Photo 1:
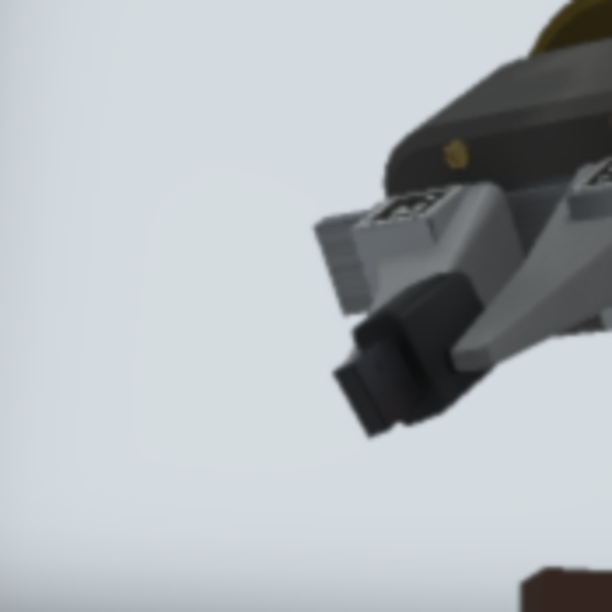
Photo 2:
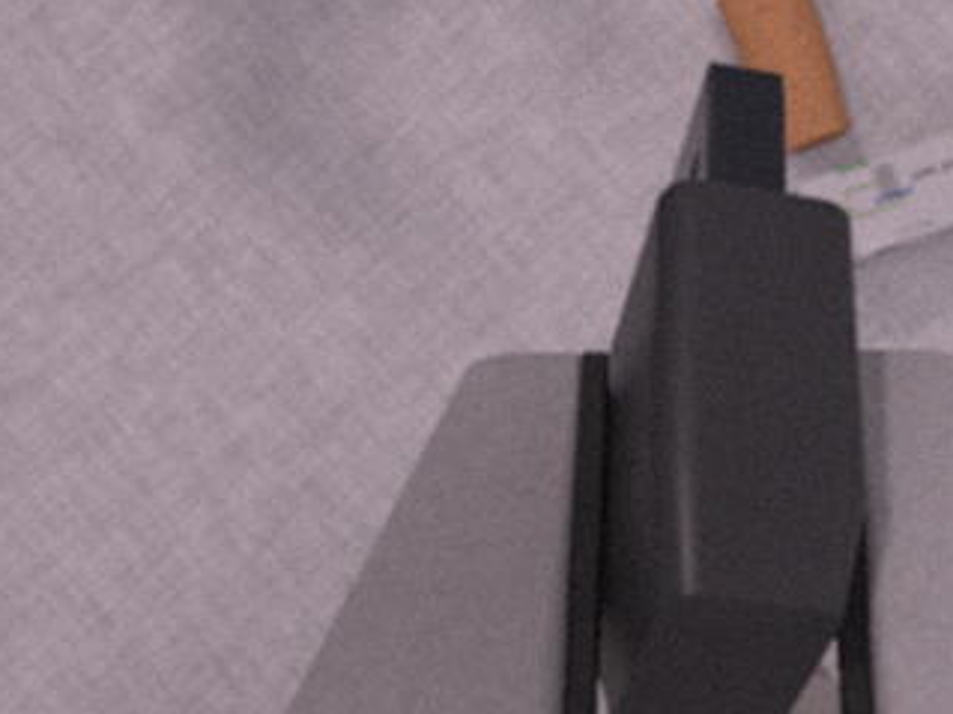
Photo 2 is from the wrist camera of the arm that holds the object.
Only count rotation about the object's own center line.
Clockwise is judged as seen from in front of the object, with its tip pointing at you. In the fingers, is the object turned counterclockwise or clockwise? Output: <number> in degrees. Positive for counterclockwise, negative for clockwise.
14
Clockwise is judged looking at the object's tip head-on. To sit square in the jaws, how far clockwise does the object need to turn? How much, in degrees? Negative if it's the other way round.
14
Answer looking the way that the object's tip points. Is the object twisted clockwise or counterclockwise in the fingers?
clockwise
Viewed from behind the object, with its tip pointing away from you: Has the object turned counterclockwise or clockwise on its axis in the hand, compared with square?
clockwise
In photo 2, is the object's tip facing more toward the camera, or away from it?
away
